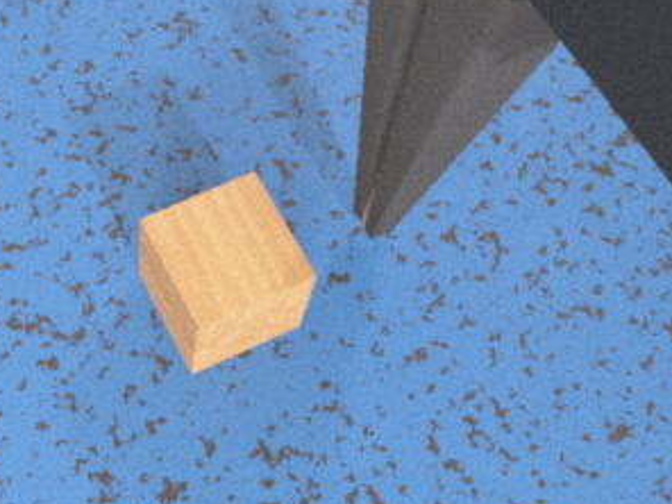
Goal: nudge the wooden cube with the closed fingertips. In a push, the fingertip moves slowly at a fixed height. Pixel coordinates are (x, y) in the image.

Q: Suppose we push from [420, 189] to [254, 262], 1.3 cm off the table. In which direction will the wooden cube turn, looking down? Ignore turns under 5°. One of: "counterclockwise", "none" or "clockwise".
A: none
